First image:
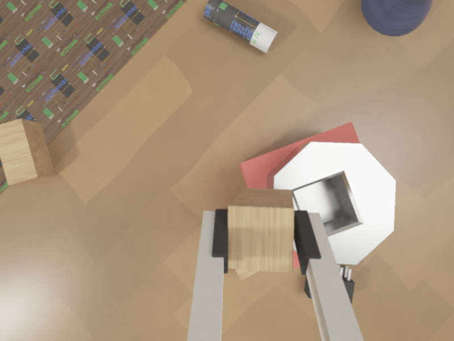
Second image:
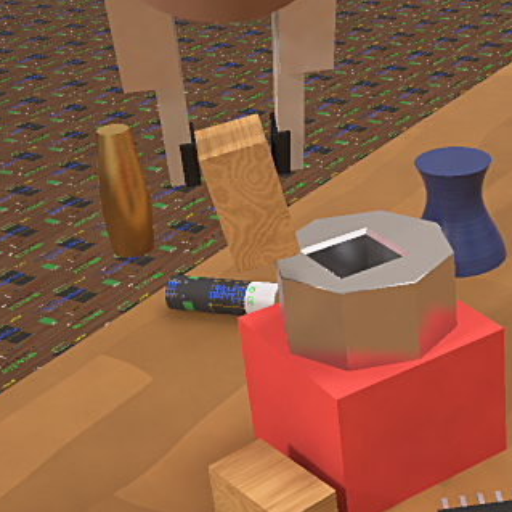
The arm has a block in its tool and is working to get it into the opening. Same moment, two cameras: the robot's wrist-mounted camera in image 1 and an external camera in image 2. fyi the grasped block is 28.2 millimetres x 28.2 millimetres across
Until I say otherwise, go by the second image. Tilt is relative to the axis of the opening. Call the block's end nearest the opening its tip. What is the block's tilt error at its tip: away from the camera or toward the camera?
The tip is off by 5.5° away from the camera.
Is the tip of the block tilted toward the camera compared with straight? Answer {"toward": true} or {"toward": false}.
{"toward": false}
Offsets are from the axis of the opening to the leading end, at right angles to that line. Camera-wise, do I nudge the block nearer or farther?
farther
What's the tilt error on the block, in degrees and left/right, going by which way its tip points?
9.2° right
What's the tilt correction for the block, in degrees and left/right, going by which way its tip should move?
9.2° left
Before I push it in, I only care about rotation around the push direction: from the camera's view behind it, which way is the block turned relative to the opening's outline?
Clockwise
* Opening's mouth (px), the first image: (327, 206)
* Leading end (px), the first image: (267, 211)
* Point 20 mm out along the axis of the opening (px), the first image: (338, 211)
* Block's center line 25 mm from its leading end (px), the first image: (264, 221)
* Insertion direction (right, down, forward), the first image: [0.02, -0.01, 1.00]
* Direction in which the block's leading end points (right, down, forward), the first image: [0.19, -0.08, 0.98]
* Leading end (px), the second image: (265, 247)
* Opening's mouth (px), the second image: (354, 252)
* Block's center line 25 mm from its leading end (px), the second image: (249, 199)
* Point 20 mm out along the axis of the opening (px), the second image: (350, 211)
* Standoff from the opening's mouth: 10.0 mm
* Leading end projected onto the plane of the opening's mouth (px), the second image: (267, 267)
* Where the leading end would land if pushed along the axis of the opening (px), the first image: (265, 209)
